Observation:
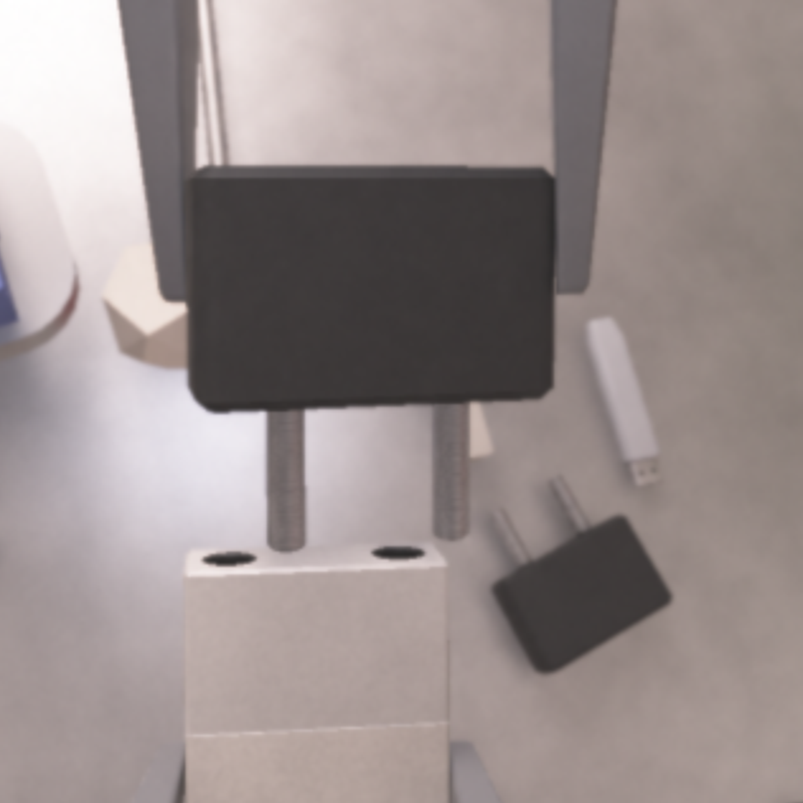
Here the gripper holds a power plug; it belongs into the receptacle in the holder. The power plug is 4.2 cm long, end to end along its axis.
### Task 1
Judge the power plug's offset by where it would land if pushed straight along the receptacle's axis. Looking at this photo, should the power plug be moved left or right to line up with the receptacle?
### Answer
It should be moved left.
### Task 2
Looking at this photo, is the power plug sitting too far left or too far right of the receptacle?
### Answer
It's sitting too far right.
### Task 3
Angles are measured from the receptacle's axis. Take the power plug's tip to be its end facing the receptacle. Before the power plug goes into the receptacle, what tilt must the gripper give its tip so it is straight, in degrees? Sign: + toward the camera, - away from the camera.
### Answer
+3°
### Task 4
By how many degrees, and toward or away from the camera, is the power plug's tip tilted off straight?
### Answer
3 degrees, away from the camera.
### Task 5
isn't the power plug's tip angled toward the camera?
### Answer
no
